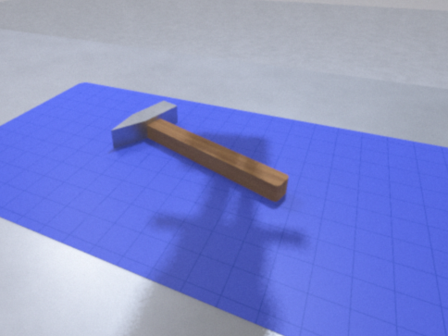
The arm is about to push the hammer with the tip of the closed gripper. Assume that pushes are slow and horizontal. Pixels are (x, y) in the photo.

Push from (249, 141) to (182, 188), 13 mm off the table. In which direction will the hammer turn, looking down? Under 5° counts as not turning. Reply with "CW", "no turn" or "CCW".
CW
